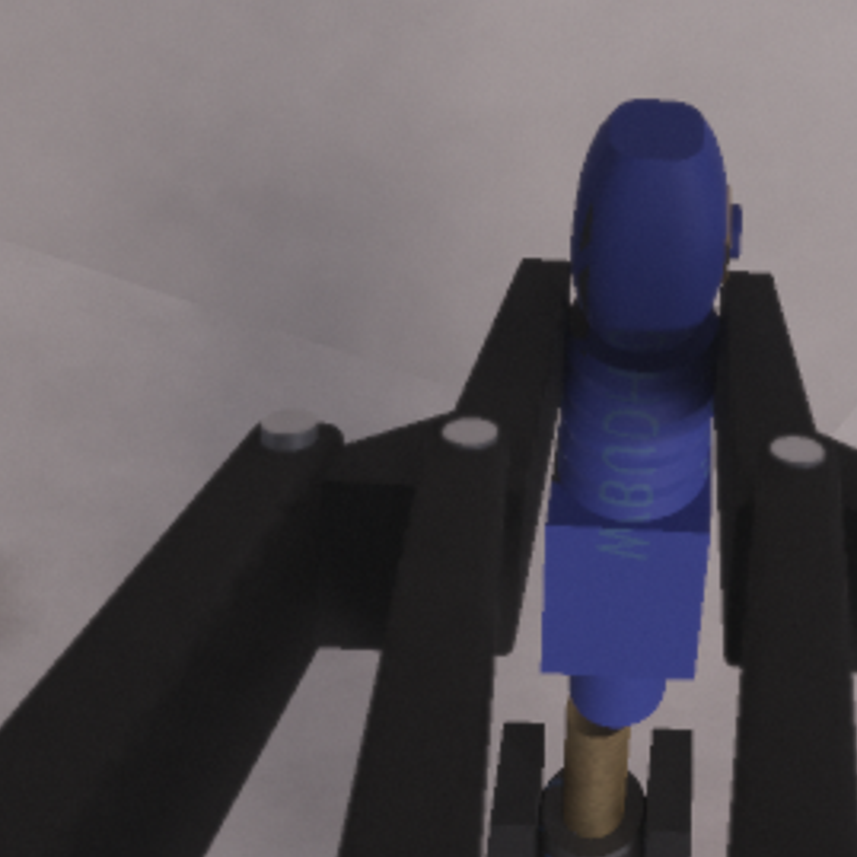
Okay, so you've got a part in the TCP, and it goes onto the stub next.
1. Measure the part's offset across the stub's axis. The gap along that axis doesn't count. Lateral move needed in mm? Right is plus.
-2.2 mm
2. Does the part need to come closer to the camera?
Yes.
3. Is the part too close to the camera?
No.
